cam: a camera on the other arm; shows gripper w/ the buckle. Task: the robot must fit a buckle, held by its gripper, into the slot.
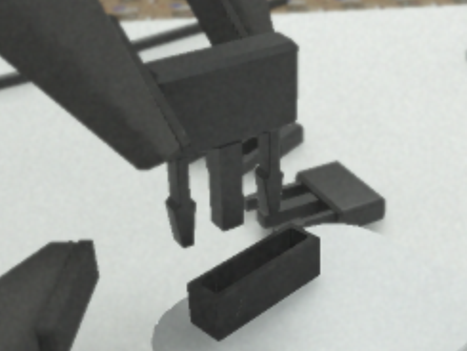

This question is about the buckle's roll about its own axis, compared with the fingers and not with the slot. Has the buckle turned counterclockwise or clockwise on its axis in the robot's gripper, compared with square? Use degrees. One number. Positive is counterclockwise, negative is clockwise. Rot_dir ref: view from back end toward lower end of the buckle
-27
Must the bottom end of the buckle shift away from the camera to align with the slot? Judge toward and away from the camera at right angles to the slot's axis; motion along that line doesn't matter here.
No
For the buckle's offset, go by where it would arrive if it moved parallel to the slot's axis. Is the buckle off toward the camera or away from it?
away
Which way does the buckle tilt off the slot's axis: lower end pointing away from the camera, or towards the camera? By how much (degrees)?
1° away
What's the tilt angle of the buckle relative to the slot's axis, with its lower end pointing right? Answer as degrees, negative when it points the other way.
-2
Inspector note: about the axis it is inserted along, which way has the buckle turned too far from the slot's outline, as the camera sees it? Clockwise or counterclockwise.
clockwise
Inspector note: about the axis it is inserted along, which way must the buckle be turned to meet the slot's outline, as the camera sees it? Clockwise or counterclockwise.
counterclockwise
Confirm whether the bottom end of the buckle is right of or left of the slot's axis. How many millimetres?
4.5 mm left
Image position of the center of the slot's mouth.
[255, 258]
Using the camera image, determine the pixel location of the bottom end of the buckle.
[227, 224]
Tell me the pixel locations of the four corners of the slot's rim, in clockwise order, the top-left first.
[197, 282], [290, 226], [309, 236], [216, 294]
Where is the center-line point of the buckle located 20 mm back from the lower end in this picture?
[223, 121]
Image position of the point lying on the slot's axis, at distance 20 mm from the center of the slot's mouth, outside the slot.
[250, 155]
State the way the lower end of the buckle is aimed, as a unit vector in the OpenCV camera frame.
[-0.01, 0.82, 0.57]
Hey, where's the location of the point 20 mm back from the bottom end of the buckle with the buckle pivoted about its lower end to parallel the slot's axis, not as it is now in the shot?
[220, 120]
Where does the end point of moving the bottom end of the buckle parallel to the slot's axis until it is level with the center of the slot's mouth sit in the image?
[228, 241]
